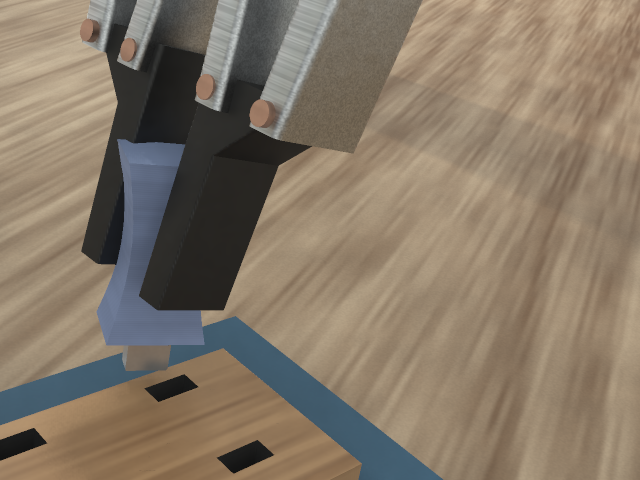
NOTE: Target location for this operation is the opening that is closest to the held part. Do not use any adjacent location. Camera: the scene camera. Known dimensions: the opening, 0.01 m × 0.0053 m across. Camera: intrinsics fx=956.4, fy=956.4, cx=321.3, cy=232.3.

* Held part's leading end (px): [144, 365]
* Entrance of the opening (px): [171, 387]
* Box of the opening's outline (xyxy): [144, 374, 198, 402]
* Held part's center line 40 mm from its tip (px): [170, 186]
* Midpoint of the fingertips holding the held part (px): [151, 280]
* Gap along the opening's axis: 3 mm

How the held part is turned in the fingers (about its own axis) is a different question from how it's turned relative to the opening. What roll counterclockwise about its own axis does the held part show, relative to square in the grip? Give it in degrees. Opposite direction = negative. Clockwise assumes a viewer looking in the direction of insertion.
-23

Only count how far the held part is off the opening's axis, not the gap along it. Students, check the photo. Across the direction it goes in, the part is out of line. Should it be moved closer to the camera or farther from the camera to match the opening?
Closer

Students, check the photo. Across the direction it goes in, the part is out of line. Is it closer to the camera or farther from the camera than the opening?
Farther

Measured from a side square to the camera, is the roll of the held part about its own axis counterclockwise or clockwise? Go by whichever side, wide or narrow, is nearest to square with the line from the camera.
Counterclockwise

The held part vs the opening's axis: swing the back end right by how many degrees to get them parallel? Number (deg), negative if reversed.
-3

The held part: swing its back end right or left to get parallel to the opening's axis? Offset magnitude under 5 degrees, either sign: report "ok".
ok

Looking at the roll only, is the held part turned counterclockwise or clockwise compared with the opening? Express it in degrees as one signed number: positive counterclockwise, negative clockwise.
-23

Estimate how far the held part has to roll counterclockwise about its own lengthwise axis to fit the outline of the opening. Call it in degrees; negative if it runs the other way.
23

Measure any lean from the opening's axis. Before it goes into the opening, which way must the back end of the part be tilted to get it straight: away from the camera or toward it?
The back end must be tilted 5° toward the camera.

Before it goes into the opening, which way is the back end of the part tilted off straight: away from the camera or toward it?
The back end is tilted 5° away from the camera.
